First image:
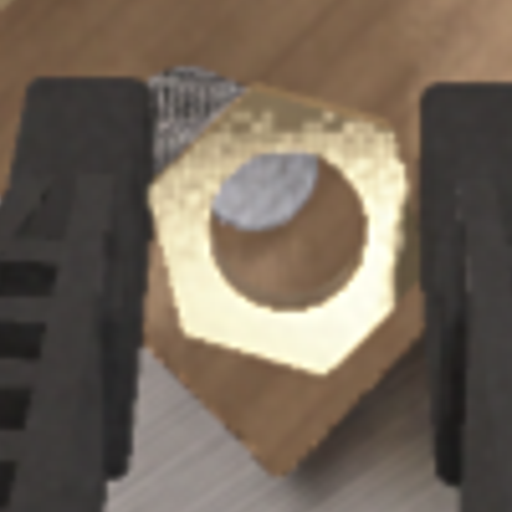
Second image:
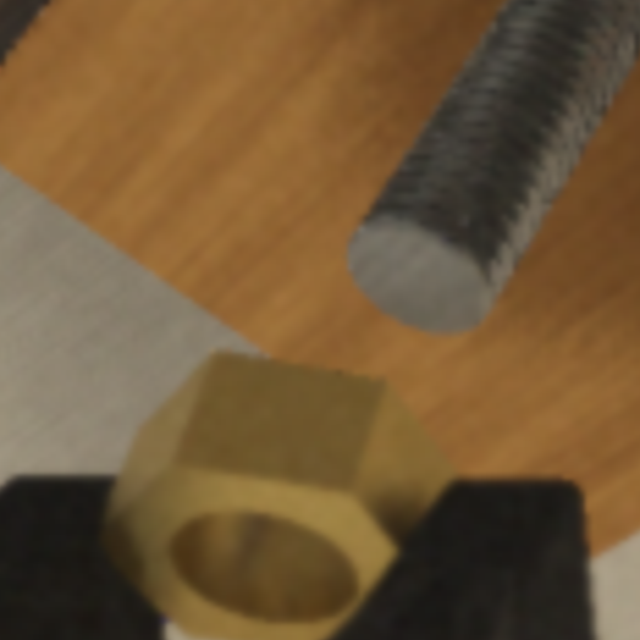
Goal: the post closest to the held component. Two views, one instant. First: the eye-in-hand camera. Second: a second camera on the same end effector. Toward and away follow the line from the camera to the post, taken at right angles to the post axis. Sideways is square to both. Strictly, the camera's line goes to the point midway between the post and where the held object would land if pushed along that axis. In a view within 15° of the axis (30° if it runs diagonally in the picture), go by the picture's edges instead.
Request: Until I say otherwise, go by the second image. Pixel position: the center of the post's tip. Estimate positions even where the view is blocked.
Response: [416, 283]

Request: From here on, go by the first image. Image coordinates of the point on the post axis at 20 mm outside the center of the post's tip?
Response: [330, 206]

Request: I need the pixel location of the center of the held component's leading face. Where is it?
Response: [288, 215]

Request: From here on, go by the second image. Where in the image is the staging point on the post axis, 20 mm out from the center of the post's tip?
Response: [225, 592]

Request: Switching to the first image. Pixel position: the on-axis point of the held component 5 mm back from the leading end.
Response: [288, 227]

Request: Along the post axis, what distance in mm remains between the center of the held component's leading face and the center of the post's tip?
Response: 12.6 mm

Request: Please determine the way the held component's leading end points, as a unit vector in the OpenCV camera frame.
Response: [0.03, 0.05, 1.00]

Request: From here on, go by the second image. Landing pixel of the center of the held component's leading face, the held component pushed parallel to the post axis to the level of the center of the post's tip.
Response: [421, 264]

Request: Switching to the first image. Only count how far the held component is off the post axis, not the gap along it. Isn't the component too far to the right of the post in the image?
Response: No

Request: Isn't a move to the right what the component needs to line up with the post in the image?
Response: Yes

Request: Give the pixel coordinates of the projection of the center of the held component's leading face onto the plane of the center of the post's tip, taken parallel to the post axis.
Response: [244, 188]

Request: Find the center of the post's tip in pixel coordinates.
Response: [255, 163]

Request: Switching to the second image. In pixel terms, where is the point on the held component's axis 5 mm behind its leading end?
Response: [276, 536]

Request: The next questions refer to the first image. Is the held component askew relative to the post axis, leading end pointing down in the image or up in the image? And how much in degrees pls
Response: Down, 1°

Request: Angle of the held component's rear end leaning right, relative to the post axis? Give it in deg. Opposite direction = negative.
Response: -12

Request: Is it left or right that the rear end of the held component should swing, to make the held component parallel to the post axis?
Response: Right

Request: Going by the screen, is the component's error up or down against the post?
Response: The error is down on the screen.

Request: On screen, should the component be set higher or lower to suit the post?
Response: higher

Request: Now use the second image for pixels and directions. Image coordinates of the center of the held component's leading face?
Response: [305, 451]
